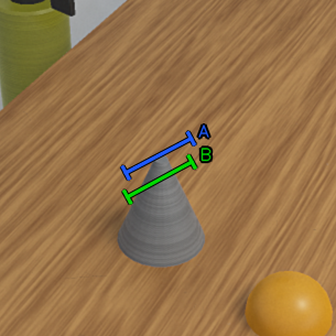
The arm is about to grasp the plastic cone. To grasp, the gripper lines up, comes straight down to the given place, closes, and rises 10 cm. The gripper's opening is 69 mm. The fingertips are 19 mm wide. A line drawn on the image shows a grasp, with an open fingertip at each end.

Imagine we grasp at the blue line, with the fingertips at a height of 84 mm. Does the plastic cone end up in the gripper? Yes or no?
No
